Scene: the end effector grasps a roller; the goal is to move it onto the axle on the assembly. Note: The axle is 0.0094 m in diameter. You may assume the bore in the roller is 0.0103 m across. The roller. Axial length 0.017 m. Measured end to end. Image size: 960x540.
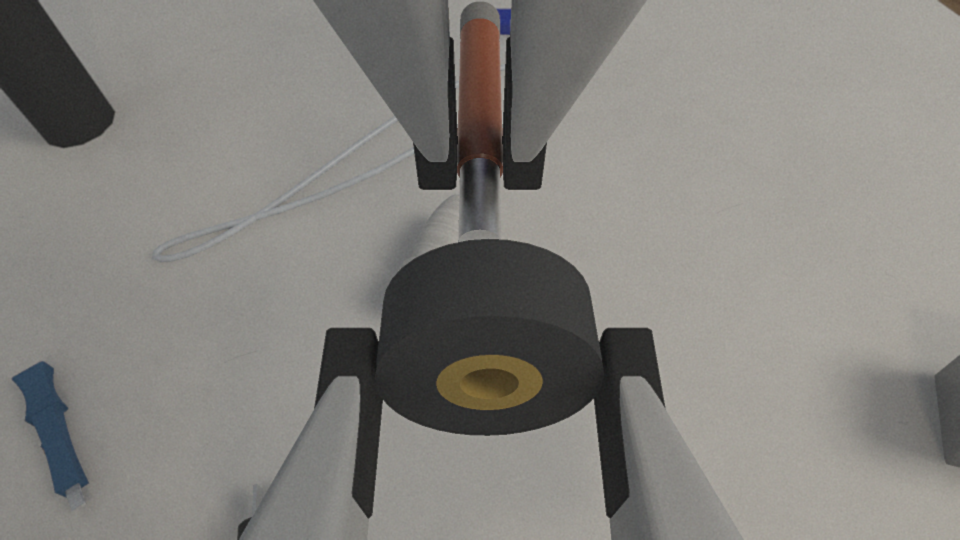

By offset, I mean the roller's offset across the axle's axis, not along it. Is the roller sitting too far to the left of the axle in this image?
No
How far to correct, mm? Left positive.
1 mm
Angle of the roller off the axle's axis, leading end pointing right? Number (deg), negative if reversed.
-1.0
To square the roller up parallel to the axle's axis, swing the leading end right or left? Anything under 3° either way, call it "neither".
neither
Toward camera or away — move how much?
3 mm away from the camera.
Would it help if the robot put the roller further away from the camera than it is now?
Yes
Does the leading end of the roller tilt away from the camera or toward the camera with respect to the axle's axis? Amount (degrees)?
7.2° away
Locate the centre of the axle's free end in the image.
[480, 243]
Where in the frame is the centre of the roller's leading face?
[487, 307]
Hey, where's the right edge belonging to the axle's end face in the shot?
[501, 243]
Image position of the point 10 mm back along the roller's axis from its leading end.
[488, 350]
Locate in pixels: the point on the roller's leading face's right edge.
[589, 305]
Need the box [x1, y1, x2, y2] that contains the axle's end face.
[458, 229, 501, 255]
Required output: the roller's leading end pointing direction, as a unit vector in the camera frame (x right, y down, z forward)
[-0.02, -0.75, 0.66]
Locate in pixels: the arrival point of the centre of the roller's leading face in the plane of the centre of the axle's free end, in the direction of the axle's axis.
[486, 233]
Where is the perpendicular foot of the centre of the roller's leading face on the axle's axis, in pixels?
[480, 316]
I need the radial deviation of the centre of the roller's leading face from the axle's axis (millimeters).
4
